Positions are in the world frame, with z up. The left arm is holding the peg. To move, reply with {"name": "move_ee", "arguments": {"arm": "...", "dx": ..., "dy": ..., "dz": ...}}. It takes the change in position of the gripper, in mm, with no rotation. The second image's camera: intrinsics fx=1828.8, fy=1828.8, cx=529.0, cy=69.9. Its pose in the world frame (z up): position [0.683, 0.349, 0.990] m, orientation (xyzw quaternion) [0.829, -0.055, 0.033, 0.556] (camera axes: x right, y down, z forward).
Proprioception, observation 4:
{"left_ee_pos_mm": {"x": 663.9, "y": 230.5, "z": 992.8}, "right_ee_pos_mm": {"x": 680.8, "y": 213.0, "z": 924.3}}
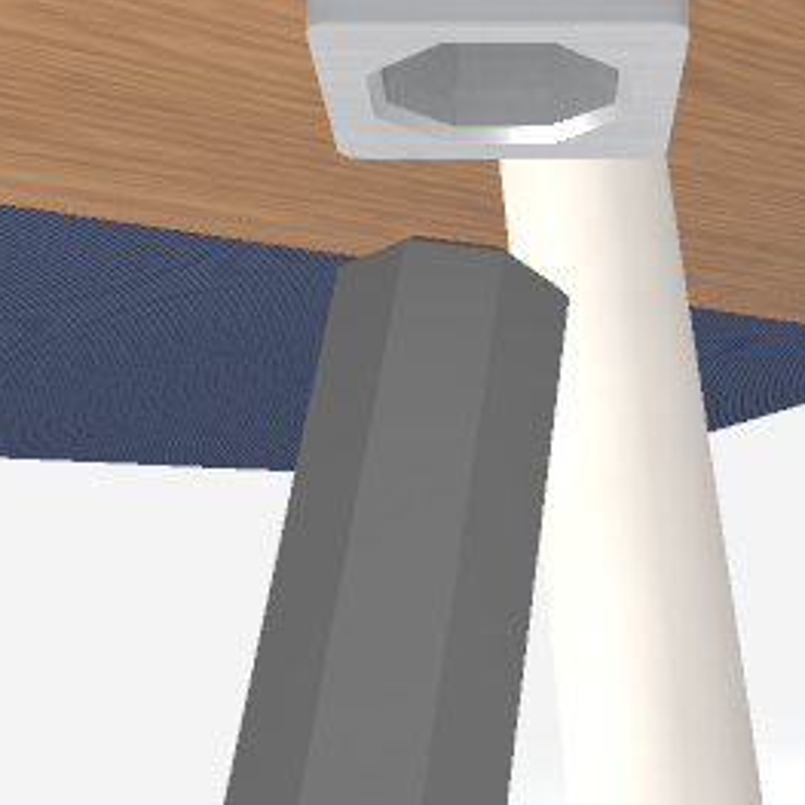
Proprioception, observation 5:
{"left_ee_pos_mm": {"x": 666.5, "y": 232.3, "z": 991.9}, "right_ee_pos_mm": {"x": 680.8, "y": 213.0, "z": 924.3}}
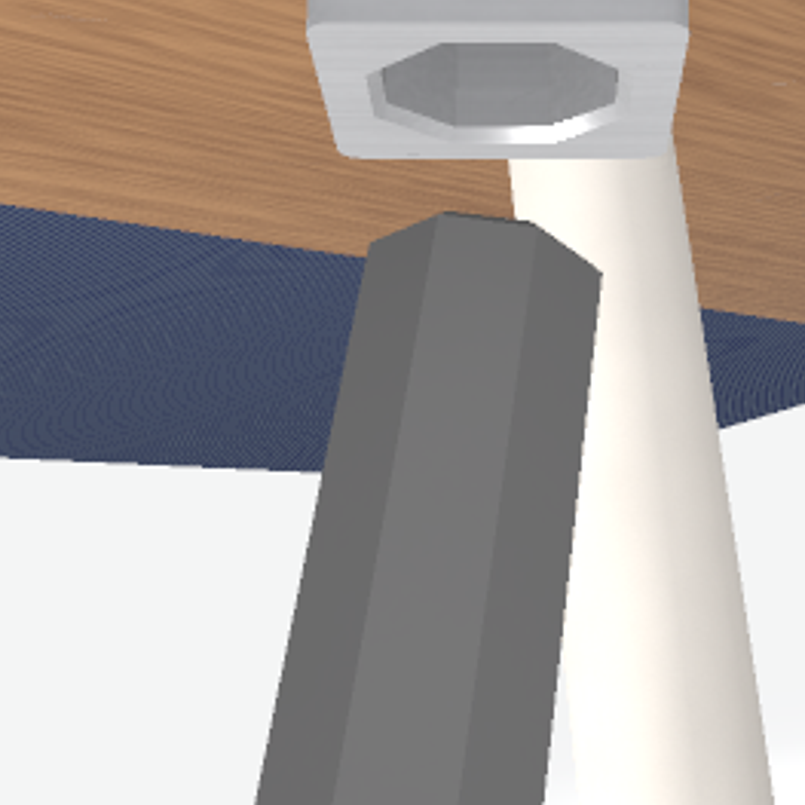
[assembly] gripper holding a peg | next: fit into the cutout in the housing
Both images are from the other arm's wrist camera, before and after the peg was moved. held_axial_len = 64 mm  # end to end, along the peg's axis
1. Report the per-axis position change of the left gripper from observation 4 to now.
{"x": 2.6, "y": 1.8, "z": -0.9}
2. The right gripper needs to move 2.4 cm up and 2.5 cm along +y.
{"name": "move_ee", "arguments": {"arm": "right", "dx": 0.0, "dy": 25.0, "dz": 24.0}}
